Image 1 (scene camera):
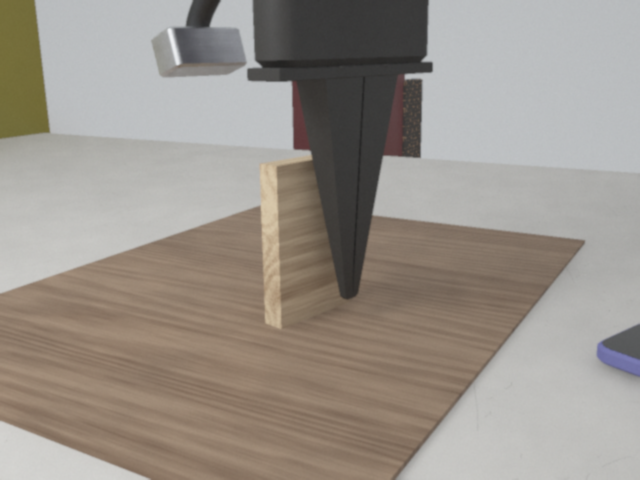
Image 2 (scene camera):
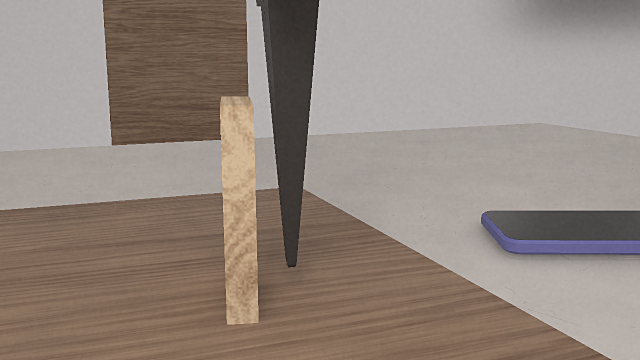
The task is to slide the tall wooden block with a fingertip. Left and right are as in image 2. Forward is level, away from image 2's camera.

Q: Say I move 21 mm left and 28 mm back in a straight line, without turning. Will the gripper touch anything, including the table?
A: Yes
